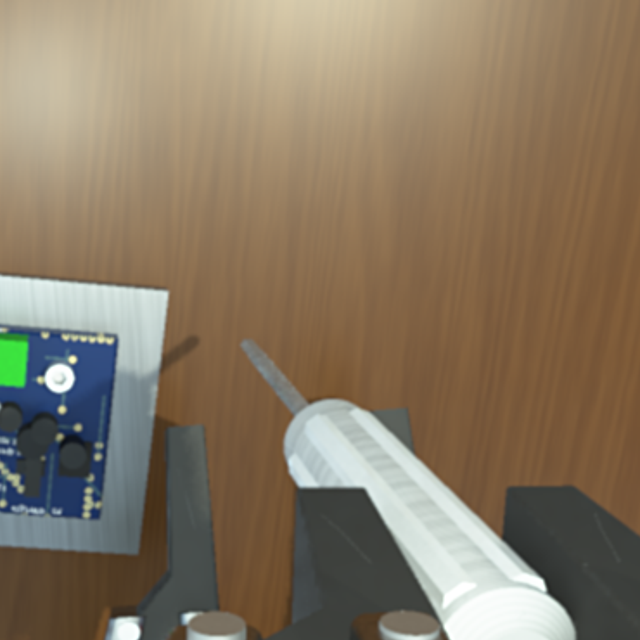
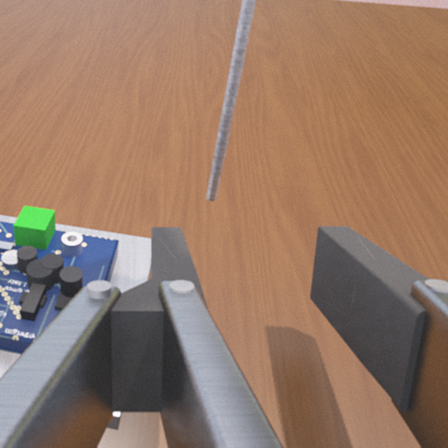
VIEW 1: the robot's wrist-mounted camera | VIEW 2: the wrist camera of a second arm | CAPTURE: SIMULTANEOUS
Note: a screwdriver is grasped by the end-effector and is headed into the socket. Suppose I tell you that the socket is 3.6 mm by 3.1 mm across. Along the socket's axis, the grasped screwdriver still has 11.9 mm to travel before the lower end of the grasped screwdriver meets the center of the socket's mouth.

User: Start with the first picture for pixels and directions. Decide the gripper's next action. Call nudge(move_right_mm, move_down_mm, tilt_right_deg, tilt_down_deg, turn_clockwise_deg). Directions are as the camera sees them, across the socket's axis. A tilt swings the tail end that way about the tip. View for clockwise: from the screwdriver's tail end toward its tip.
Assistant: nudge(-40.3, 9.7, 0, 0, 7)
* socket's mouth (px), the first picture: (59, 378)
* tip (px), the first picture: (247, 344)
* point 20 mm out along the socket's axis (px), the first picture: (61, 401)
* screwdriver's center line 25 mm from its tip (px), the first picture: (270, 372)
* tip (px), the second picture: (211, 198)
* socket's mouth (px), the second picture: (72, 238)
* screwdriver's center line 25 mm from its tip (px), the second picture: (225, 122)
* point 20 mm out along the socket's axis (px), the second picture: (71, 182)
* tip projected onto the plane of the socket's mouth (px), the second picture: (205, 230)
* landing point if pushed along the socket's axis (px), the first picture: (238, 333)
